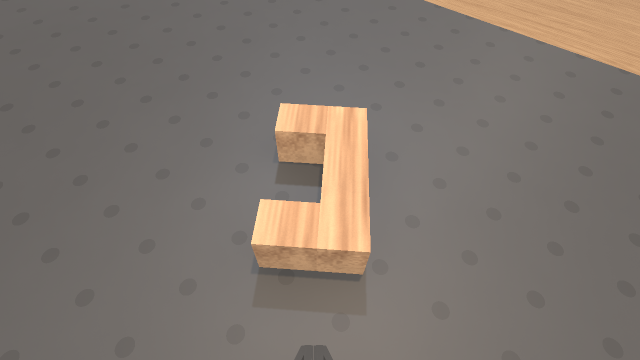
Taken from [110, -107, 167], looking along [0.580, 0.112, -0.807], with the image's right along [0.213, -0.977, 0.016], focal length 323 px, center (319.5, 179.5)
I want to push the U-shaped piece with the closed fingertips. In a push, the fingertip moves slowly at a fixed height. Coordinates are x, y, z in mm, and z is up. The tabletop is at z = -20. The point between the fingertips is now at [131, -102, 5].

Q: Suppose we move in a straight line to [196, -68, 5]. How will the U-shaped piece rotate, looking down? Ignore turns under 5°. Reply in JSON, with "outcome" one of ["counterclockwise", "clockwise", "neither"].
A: {"outcome": "clockwise"}
